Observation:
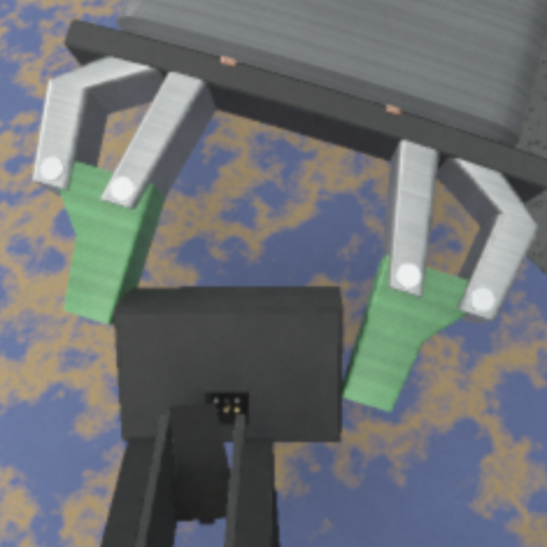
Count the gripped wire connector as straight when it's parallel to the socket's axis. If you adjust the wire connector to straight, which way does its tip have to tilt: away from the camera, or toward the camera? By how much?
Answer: Away from the camera, 2 degrees

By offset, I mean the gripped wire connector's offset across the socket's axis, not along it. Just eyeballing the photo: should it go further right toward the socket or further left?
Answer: It should go further right.

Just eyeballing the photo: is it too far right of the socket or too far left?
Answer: It's too far left.

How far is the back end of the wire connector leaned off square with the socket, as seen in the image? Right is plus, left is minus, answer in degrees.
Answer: 11°

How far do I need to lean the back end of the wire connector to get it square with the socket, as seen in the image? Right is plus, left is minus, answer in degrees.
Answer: -11°

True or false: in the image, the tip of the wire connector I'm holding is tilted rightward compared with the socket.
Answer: False
